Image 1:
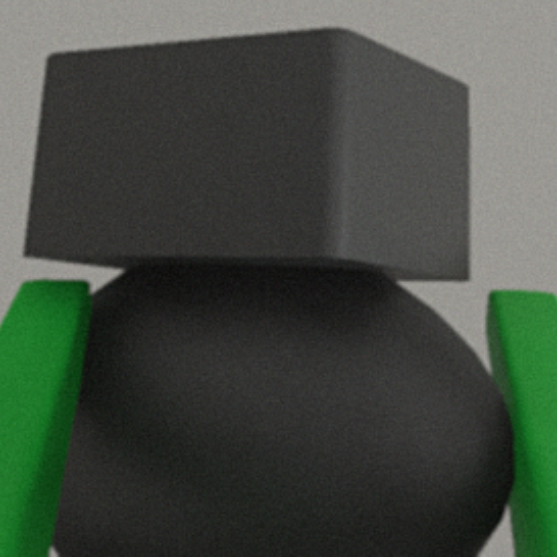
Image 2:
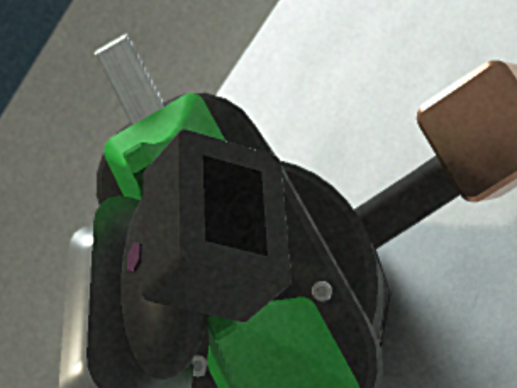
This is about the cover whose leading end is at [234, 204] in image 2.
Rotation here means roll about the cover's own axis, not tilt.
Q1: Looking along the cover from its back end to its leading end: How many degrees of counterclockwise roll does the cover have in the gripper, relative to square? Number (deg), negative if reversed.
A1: 31

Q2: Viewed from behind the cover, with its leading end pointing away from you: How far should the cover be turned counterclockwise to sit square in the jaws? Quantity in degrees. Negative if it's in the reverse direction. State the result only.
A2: -31

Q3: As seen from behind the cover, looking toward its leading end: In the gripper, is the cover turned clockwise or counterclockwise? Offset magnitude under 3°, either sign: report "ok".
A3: counterclockwise
